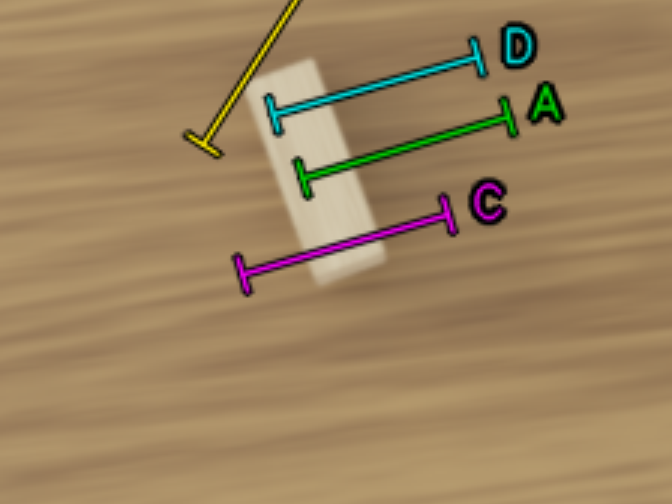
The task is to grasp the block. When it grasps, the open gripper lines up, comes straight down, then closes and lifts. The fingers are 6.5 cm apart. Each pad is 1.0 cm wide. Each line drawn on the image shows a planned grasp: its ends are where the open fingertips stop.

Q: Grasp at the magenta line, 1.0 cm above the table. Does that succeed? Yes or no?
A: Yes
